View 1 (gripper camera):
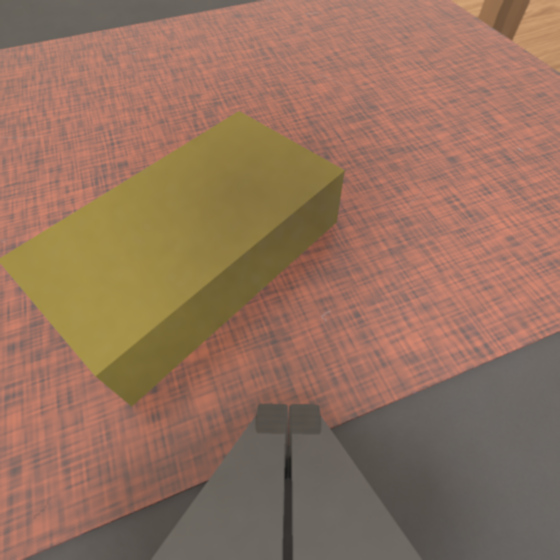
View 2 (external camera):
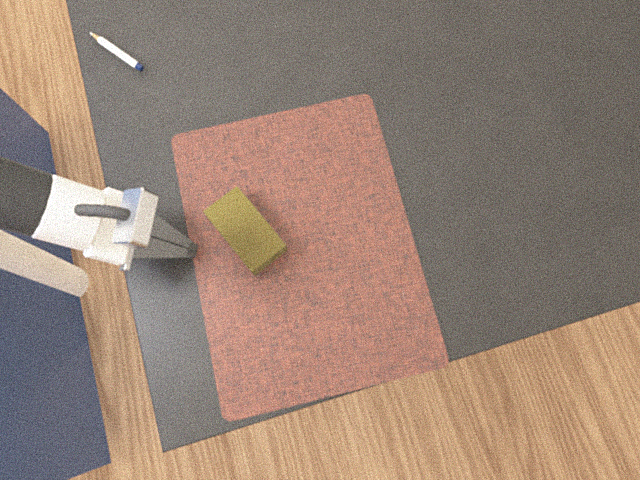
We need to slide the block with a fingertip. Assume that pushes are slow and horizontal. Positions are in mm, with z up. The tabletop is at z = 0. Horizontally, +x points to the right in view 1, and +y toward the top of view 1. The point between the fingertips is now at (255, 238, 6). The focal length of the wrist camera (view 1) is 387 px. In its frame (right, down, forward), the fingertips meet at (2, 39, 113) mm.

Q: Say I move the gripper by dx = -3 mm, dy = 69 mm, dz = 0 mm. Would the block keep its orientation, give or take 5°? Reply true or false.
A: false

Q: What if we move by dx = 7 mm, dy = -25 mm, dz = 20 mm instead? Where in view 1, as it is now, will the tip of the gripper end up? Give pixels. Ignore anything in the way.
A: (323, 509)

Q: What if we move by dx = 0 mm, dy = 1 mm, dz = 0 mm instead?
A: (288, 409)

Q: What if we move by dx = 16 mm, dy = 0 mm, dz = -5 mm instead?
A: (340, 418)
